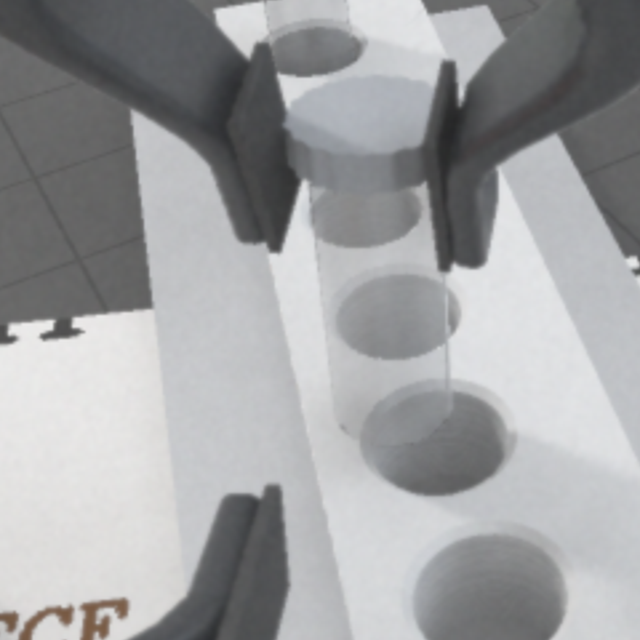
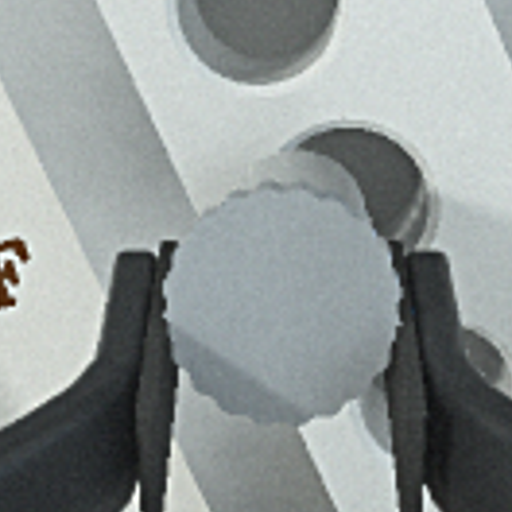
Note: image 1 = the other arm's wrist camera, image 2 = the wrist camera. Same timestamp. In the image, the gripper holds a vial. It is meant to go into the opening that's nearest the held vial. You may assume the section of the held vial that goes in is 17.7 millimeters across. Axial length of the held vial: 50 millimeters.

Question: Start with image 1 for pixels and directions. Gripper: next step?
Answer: Swing the vial's tail end 2° left and 7° towards the camera, pivoting on its tip. Shift the vial 6.4 mm right and 1.9 mm towards the camera. Then guide it straight in.
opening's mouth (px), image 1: [438, 435]
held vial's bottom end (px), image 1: [393, 411]
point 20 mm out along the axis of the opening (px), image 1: [429, 341]
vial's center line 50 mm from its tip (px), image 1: [369, 113]
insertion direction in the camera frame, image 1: [0.03, 0.74, 0.67]
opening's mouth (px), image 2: [349, 208]
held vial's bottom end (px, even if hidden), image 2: [297, 217]
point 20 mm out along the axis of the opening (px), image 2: [349, 255]
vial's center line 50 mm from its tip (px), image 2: [281, 307]
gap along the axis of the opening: 4.5 mm
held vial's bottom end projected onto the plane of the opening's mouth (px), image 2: [299, 207]
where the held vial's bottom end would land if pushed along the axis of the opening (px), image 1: [396, 431]
